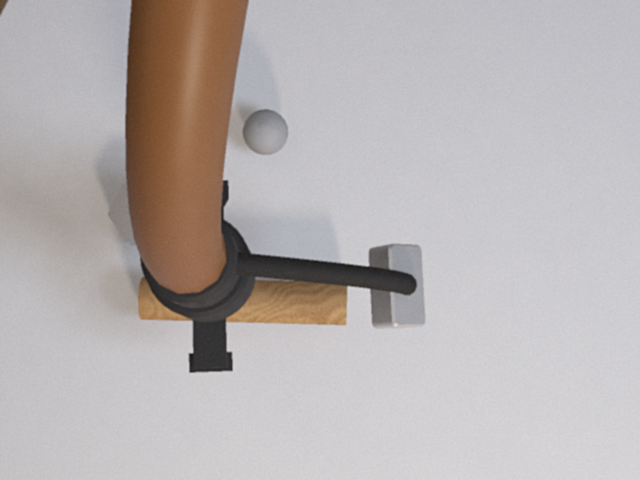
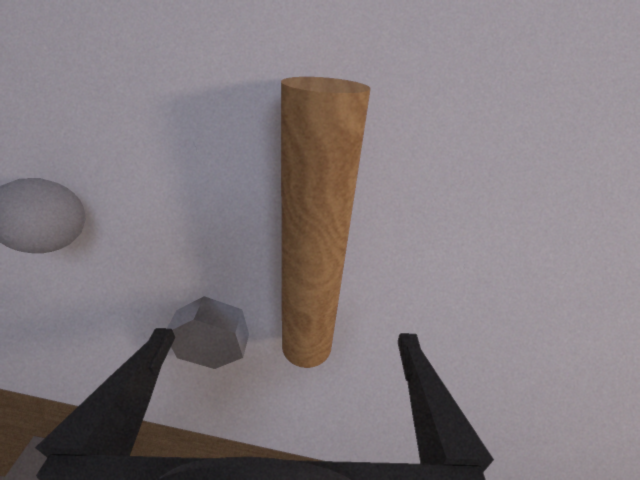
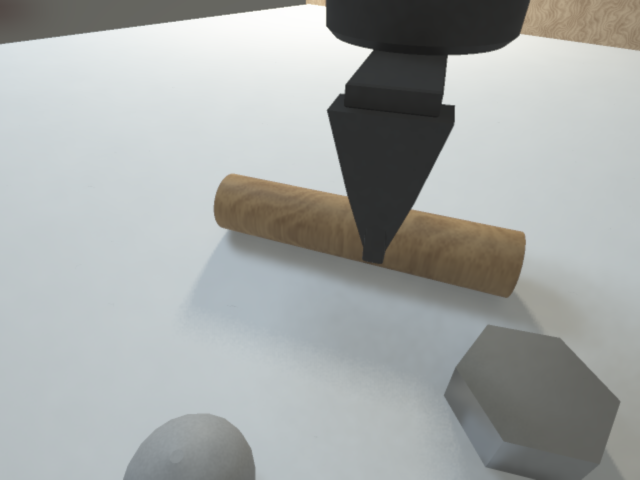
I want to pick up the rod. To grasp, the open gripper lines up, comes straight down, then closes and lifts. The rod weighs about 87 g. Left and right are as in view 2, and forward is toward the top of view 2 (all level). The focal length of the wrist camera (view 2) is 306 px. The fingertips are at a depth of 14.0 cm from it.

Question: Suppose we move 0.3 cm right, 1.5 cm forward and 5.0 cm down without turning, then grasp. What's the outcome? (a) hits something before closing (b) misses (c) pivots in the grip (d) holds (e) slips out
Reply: d

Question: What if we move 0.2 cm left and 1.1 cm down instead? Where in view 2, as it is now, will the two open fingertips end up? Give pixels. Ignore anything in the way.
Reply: (179, 314) and (389, 318)

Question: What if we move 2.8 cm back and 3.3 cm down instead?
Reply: (209, 316) and (380, 320)

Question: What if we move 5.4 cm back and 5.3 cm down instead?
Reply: (226, 319) and (372, 322)

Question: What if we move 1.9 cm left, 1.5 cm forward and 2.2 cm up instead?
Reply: (89, 354) and (362, 360)
